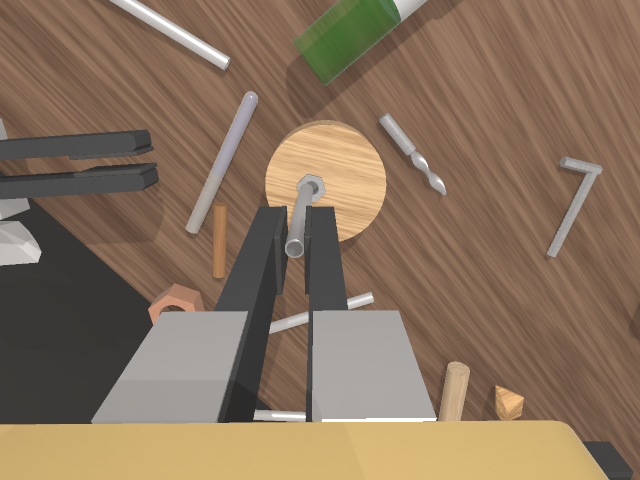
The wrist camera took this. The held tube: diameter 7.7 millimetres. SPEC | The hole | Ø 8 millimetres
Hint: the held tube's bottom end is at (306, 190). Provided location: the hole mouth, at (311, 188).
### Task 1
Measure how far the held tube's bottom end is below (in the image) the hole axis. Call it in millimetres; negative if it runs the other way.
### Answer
-0.1

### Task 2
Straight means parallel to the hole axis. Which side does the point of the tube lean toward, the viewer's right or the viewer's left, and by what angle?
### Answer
The viewer's right, 1.8°

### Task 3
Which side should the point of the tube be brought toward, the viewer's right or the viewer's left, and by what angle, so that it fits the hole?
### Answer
The viewer's left, 1.8°

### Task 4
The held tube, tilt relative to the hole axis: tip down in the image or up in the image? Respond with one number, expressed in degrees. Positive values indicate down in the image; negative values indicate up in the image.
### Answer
0.0
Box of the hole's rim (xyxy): [304, 182, 318, 195]
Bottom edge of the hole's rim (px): (311, 195)
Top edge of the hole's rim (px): (311, 181)
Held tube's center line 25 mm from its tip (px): (303, 202)
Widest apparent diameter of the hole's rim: 14 px
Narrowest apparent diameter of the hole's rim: 13 px
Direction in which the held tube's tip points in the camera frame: [0.02, -0.37, 0.93]
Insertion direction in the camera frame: [-0.01, -0.37, 0.93]

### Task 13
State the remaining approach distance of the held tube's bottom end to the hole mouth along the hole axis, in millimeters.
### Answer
Hard to tell when looking along the axis: roughly 0 to 15 mm. A look from the side would settle it.
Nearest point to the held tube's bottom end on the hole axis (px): (311, 190)
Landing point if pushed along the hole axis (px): (306, 188)
